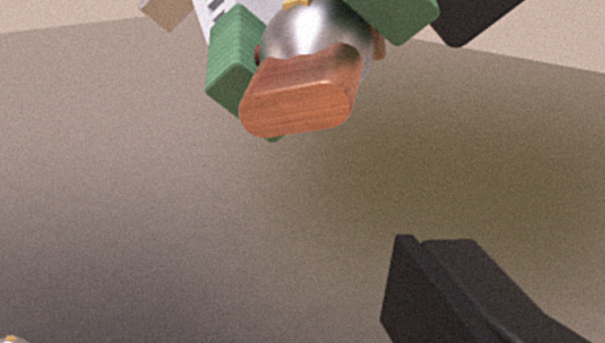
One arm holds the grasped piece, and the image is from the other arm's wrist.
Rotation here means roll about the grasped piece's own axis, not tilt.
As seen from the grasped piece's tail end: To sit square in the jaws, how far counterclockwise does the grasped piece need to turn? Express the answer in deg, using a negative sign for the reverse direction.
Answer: -29
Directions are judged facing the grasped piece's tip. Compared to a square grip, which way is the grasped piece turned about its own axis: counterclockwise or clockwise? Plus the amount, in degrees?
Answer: 29° clockwise
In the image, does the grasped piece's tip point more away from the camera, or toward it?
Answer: toward
